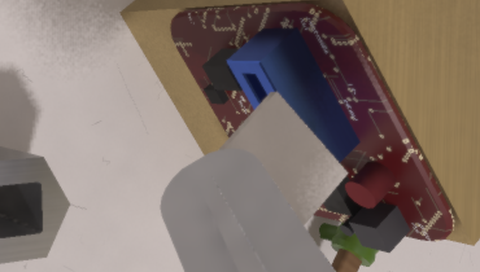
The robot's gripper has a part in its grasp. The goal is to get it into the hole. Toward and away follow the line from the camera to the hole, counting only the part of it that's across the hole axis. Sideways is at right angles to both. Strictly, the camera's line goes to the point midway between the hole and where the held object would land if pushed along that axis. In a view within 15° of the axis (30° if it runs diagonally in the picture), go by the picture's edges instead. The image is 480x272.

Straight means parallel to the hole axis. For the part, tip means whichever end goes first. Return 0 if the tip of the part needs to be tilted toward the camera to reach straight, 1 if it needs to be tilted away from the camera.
1
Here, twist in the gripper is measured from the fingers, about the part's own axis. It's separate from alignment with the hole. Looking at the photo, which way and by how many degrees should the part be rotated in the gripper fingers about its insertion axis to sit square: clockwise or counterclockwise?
clockwise, 14°
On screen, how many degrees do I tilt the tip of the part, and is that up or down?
4°, down
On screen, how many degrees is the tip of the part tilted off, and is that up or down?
4°, up
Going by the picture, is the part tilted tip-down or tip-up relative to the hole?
tip-up
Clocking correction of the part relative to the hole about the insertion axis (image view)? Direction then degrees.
CW 10 deg
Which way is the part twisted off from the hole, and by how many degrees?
Counterclockwise, 10°
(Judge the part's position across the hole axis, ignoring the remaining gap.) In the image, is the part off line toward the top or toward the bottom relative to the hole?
Toward the bottom
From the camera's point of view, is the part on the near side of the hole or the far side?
The near side.
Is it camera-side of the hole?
Yes.
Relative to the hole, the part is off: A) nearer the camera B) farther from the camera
A
